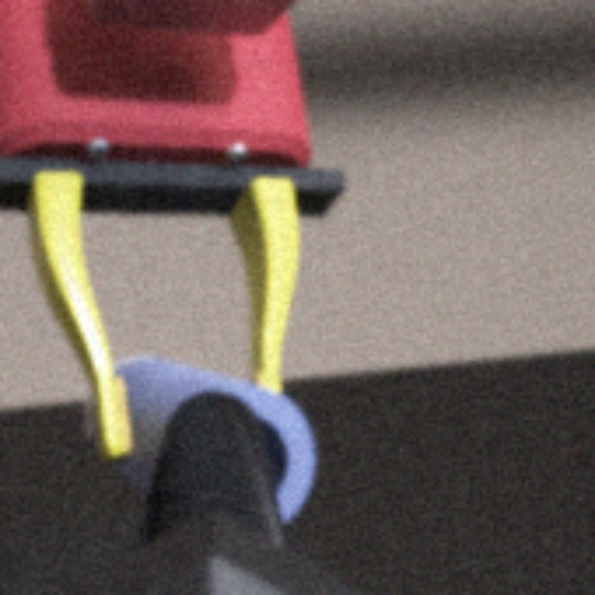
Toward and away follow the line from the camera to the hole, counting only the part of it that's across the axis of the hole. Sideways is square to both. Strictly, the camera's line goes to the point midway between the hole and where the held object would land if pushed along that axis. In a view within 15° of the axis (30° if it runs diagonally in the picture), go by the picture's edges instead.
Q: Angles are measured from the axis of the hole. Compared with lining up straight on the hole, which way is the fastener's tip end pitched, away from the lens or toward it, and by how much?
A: Away from the lens, 15°
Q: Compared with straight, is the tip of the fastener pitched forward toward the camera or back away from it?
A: The tip is pitched back away from the camera.
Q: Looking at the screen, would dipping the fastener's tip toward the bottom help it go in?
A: Yes
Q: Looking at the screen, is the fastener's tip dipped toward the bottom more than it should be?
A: No
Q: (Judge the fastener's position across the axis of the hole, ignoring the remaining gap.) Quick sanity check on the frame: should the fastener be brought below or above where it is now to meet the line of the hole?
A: Below
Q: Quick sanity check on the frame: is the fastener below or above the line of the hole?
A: Above
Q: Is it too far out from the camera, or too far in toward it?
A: Too far in toward the camera, 9.8 mm.
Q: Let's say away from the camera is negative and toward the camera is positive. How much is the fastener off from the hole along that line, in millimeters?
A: +9.8 mm
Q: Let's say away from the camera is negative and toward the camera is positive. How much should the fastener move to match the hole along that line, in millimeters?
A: -9.8 mm
